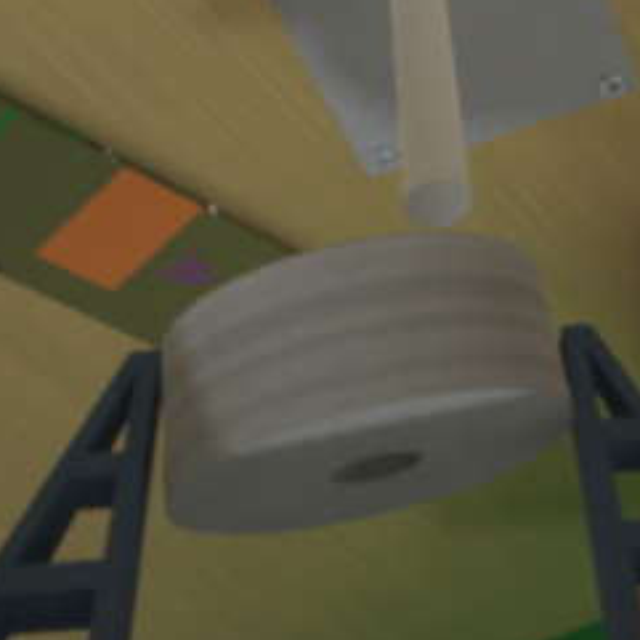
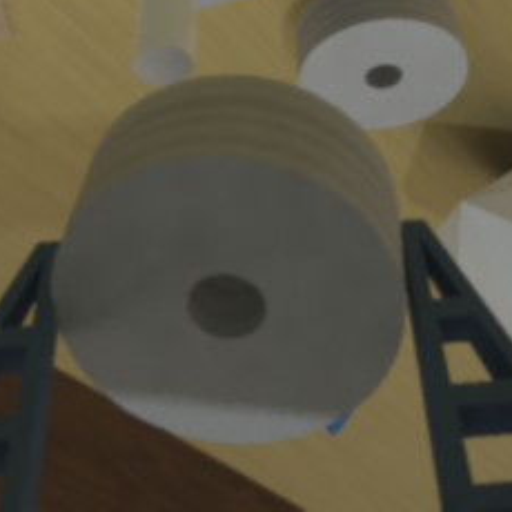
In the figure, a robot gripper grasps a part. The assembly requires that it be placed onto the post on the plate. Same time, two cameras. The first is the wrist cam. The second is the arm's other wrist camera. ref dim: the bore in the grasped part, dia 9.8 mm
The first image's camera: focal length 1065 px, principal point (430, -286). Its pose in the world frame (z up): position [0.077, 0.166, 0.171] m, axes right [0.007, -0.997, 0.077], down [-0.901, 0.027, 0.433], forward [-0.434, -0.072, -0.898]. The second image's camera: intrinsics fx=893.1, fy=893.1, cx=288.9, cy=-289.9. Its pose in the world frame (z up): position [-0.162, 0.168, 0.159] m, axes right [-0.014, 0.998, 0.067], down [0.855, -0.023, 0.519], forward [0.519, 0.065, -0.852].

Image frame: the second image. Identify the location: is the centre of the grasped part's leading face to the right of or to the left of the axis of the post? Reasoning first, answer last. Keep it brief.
Leading end at (240, 209), post at (163, 65)
Gap along the axis ≈ 19.3 mm
Pushed straight on, it lands at (238, 86)
Its miss has a component of 75.2 px right
Scale that way ≈ 6.52 px/mm
Offset = 75.2 / 6.52 = 11.5 mm
So: right
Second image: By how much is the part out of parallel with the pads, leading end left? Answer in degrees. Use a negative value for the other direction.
-8
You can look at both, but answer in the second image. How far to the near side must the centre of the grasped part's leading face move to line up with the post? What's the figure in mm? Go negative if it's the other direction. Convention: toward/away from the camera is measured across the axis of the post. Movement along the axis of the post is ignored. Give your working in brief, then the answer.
The second image: leading end at (240, 209), post at (163, 65)
The first image: leading end at (355, 315), post at (438, 203)
Let g be the gap along the axis, d the offset away from the second image's camera, and s the offset to the right in the second image
s ≈ 11.5 mm
In the second image it looks 18.2 mm out along the axis: 0.8 g + 0.6 d - 0.03 s = 18.2
In the first image it looks 10.6 mm out along the axis: 0.77 g - 0.63 d - 0.08 s = 10.6
Solving: g = 19.2 mm, d = 5.2 mm
So: 5.2
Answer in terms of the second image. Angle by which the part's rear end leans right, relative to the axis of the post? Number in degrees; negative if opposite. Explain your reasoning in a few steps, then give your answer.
Leading end at (240, 209)
10 mm back along its center line: (231, 271)
If it were straight, that would be at (242, 287)
The difference has a component of 11.4 px left
At about 7.85 px/mm, that's 11.4 / 7.85 = 1.5 mm
Its rear end leans asin(1.5 / 10) = 9° that way, so its leading end points right
So: -9
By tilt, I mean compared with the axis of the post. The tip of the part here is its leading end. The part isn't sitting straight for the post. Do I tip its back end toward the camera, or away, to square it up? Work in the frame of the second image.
Away
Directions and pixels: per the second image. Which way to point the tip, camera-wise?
Toward the camera.
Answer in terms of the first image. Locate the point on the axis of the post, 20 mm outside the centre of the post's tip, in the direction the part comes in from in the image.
(452, 347)
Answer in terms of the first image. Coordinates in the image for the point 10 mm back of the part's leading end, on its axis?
(369, 413)
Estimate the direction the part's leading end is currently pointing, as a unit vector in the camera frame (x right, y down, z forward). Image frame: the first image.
[-0.20, -0.67, 0.72]
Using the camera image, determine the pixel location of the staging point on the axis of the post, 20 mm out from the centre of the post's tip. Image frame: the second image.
(155, 195)
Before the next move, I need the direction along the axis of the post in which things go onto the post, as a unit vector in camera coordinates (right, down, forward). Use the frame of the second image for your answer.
[-0.07, -0.52, 0.85]
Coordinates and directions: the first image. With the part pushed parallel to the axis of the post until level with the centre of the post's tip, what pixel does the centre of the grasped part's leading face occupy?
(353, 177)
